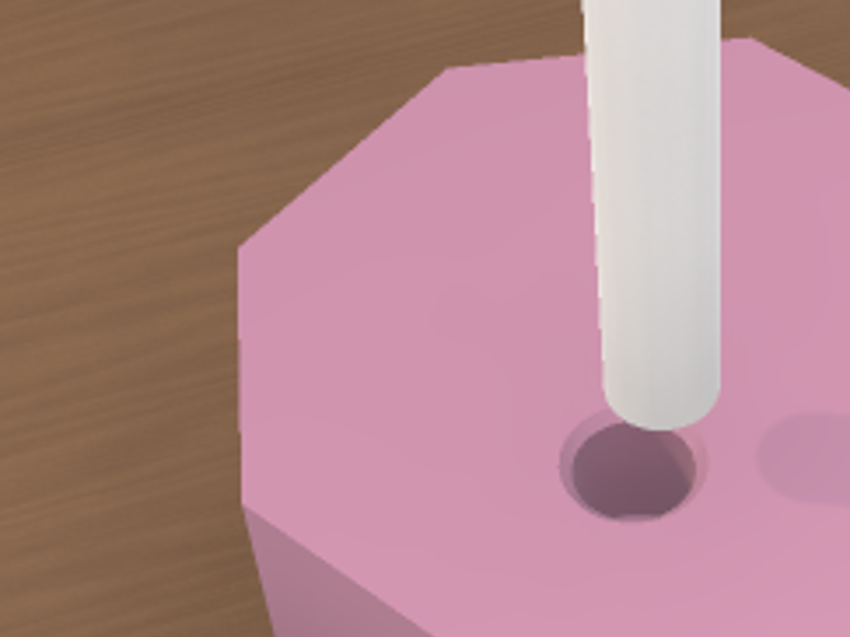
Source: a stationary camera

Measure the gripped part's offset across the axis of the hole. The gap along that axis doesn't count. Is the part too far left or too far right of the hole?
right
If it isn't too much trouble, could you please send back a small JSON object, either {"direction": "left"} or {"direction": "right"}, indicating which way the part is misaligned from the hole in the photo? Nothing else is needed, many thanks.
{"direction": "right"}
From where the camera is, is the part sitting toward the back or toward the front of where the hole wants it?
back
